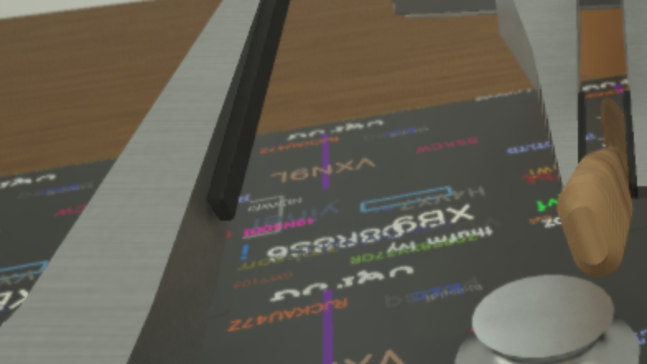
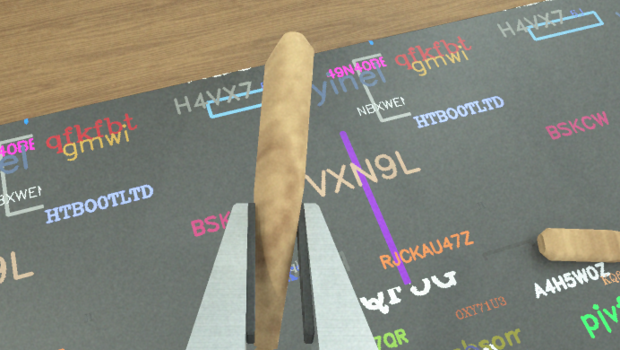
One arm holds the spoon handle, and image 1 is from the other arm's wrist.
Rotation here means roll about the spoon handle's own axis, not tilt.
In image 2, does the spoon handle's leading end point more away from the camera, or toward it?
Away

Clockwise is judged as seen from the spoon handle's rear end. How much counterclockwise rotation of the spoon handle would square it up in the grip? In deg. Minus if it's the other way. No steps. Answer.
17
